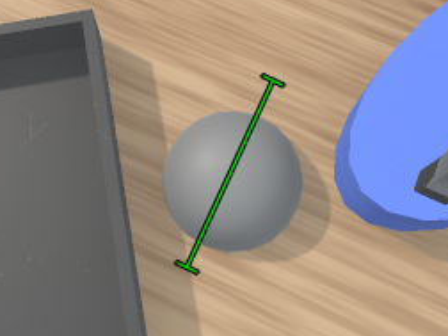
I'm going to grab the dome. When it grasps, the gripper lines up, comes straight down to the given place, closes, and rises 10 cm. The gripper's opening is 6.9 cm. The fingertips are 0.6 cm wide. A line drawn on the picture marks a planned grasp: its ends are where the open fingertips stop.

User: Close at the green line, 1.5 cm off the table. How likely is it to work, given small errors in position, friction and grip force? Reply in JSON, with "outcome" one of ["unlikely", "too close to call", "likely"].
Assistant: {"outcome": "unlikely"}
